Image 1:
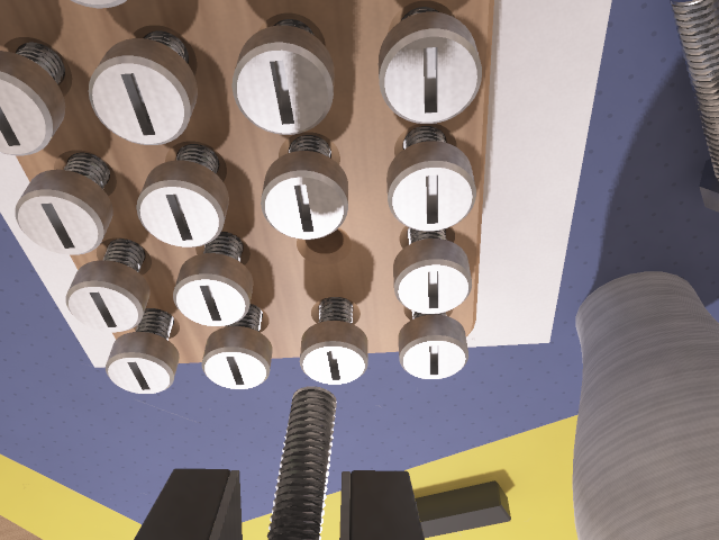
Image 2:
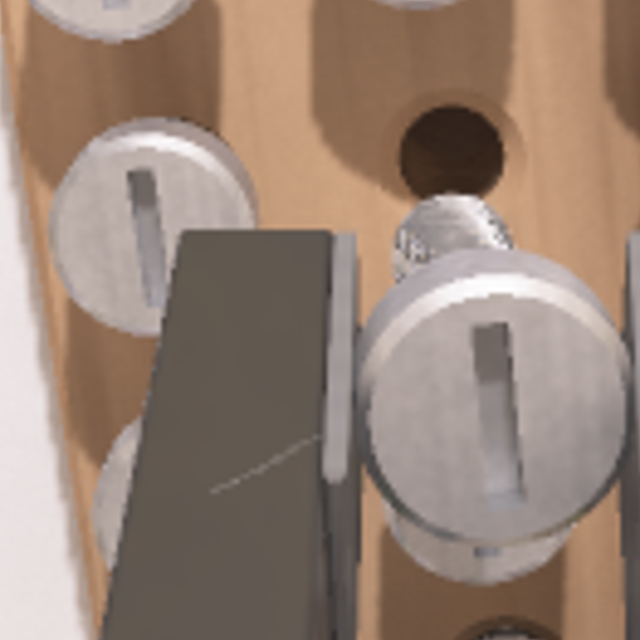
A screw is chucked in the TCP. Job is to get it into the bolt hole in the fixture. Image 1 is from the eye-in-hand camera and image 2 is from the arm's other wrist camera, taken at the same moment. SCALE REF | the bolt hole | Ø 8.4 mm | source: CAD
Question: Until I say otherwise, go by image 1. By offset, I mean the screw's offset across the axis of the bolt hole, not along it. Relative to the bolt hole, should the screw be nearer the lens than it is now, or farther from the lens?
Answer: Nearer
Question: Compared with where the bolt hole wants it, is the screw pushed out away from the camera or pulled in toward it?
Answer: Pushed out
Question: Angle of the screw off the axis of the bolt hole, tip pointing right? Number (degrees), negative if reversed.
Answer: 4
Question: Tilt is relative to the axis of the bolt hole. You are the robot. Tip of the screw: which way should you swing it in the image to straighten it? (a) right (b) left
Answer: b
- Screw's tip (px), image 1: (314, 398)
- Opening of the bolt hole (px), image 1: (324, 244)
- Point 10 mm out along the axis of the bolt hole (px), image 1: (322, 277)
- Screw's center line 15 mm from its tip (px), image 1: (302, 478)
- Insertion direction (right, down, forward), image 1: [0.00, -0.69, 0.73]
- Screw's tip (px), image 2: (451, 250)
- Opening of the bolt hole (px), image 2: (451, 162)
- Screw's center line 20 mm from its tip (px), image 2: (475, 335)
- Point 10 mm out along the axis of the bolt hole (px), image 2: (451, 191)
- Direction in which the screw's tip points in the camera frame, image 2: [-0.07, -0.31, 0.95]
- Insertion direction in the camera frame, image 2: [0.00, -0.31, 0.95]
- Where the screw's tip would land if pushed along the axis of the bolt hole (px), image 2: (453, 132)
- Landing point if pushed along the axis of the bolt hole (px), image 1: (323, 253)
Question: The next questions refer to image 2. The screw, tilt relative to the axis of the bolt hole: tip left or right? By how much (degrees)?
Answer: 4° left
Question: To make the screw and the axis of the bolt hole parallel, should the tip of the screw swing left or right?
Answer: Right
